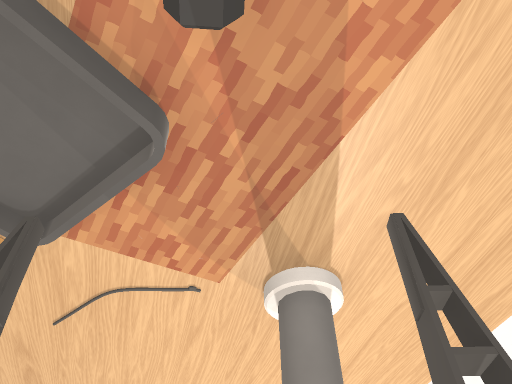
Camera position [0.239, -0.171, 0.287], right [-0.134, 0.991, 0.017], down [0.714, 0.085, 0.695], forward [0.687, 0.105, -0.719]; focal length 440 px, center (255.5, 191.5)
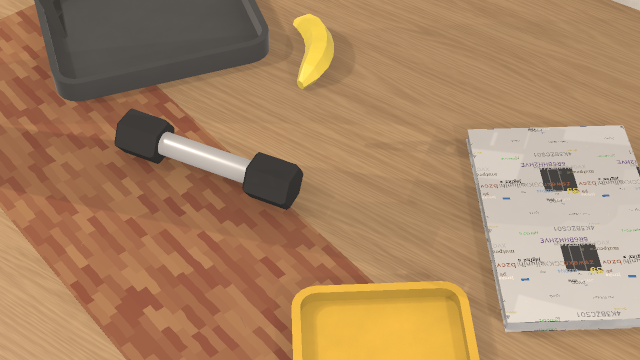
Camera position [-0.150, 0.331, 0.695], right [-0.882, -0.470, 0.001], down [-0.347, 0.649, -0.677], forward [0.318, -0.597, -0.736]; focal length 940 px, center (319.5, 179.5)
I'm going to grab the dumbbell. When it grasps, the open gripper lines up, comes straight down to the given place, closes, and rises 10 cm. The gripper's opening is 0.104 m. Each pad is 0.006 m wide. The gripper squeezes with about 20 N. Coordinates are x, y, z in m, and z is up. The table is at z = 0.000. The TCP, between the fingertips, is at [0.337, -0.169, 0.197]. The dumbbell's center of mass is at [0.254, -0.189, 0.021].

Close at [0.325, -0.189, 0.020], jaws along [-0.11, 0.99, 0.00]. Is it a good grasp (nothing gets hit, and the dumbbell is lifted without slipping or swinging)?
No.
